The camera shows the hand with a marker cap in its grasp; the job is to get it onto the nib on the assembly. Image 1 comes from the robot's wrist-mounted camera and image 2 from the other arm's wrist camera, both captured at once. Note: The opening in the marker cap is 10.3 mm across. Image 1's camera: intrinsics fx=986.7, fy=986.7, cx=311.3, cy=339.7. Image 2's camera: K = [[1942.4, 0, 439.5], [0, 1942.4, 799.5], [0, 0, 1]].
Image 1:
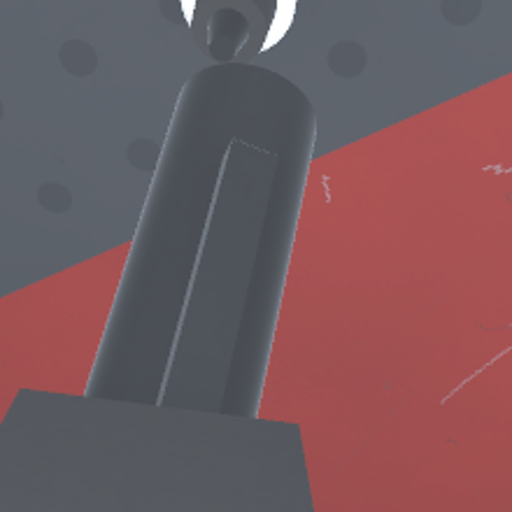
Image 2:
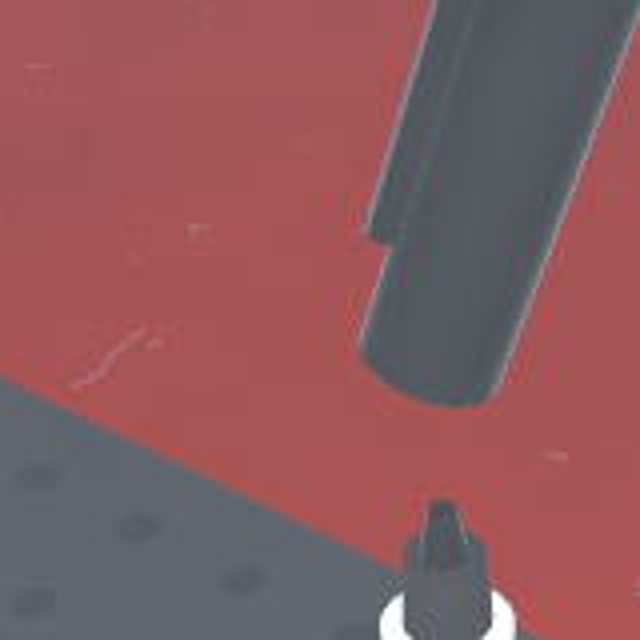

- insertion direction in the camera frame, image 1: [0.06, -0.63, 0.78]
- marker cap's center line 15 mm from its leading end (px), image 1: (214, 244)
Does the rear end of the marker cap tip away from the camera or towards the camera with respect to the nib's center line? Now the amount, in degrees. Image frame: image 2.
1.5° away
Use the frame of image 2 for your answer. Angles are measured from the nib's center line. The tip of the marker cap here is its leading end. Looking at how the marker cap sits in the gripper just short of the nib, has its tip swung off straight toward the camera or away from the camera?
Its tip has swung 1.5° toward the camera.
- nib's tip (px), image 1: (222, 49)
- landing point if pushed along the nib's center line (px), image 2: (434, 482)
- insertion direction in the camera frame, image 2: [0.04, 0.69, 0.73]
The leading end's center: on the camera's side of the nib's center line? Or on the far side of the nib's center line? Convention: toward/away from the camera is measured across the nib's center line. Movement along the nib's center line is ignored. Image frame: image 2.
far side
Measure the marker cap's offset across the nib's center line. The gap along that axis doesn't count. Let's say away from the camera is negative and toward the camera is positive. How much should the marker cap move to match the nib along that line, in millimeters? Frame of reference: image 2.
+4.0 mm
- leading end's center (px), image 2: (428, 365)
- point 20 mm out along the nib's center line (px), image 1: (192, 142)
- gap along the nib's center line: 12.7 mm
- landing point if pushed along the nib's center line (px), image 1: (261, 59)
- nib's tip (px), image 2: (441, 508)
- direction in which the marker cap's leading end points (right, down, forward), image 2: [-0.29, 0.68, 0.67]
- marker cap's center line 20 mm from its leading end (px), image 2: (499, 159)
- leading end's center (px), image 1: (247, 115)
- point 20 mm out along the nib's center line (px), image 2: (432, 318)
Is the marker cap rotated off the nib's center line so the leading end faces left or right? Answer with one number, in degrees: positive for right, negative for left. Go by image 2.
-19.4
